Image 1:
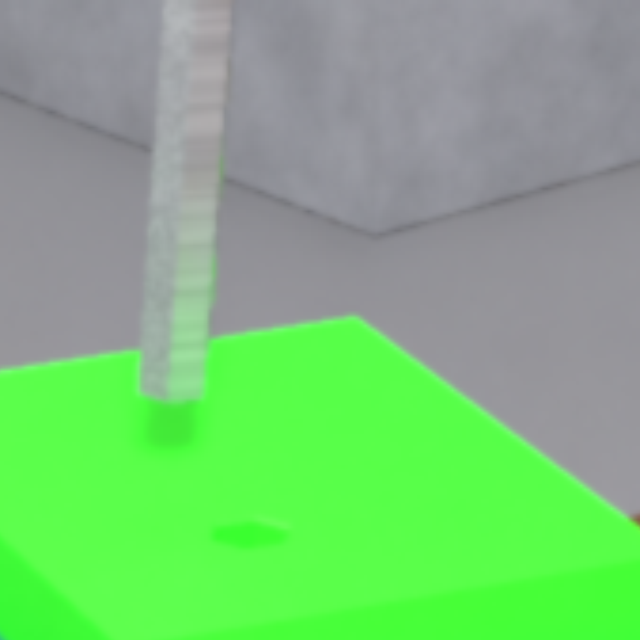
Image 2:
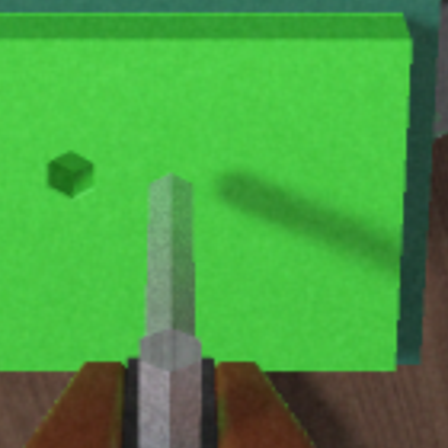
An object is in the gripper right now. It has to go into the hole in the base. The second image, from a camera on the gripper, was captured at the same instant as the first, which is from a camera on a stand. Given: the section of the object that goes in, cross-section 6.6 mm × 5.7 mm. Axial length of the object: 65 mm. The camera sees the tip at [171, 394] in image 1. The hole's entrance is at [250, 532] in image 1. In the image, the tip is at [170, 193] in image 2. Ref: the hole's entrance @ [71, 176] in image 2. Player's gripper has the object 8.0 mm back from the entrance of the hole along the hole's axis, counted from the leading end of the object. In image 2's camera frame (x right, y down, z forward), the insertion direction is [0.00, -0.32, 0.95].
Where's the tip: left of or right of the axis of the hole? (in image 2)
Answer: right

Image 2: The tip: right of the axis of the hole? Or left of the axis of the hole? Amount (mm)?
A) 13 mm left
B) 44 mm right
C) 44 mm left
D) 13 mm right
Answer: D

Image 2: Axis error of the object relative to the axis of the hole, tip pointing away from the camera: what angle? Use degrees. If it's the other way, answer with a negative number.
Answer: -4

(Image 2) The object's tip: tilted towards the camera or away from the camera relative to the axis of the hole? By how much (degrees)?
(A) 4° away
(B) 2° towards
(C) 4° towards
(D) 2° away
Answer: C

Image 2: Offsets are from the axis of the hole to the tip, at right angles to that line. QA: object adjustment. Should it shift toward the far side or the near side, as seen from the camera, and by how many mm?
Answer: Far side, 3 mm

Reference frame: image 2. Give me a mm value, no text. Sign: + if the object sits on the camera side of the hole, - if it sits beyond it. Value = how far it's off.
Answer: 3

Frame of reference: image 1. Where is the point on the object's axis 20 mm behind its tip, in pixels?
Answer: [188, 167]

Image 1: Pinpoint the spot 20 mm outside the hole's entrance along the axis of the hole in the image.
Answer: [254, 306]

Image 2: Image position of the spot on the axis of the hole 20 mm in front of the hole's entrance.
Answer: [62, 250]

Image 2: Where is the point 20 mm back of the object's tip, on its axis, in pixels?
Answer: [170, 282]

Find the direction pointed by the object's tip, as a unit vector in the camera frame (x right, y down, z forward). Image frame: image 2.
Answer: [0.00, -0.38, 0.92]

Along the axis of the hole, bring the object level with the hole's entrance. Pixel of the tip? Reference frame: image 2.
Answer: [170, 165]

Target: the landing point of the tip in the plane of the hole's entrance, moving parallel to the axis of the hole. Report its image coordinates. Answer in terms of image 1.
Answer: [170, 482]
